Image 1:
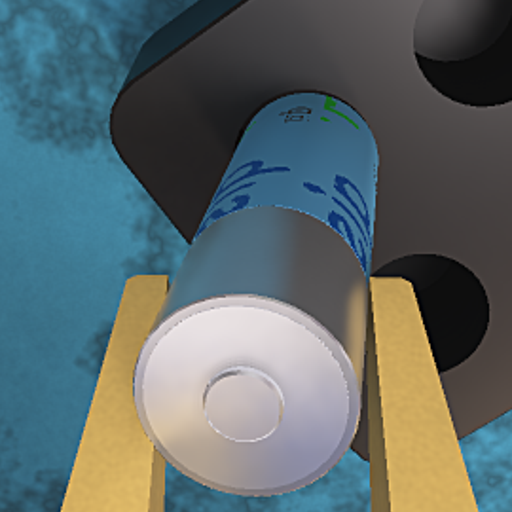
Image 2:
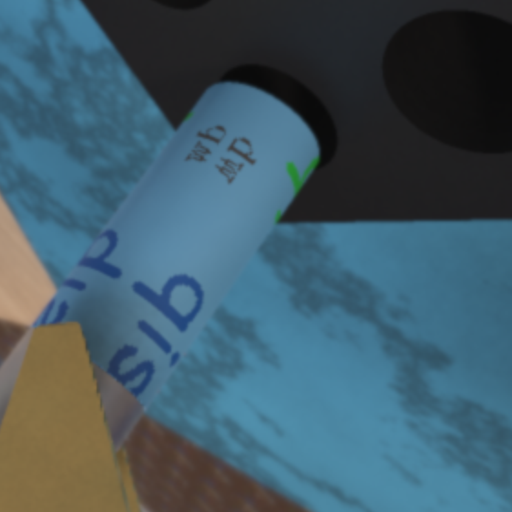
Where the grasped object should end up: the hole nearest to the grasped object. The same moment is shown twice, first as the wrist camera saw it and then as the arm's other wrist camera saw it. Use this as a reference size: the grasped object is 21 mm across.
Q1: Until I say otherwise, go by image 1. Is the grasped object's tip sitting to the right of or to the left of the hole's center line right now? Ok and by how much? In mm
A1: Right, 0.6 mm
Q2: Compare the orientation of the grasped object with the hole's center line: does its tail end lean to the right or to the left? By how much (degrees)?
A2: Left, 7.2 degrees
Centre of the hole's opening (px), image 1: x=304, y=158
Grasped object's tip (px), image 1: x=308, y=159
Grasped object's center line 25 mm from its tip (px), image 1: x=292, y=219
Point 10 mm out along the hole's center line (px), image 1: x=307, y=179
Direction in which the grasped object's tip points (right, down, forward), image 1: [0.15, -0.32, 0.93]
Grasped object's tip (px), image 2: x=260, y=128
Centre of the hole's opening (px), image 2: x=274, y=120
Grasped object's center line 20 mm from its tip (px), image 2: x=190, y=225
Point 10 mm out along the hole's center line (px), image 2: x=239, y=162
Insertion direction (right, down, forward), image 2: [0.63, -0.72, 0.29]
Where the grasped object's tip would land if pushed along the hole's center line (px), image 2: x=270, y=116
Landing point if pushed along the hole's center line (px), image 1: x=307, y=153
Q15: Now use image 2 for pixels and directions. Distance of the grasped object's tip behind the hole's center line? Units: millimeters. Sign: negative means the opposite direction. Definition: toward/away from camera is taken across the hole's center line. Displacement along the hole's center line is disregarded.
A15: 0.0
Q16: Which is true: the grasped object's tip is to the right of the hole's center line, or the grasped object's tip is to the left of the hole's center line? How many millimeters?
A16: Left, 0.9 mm
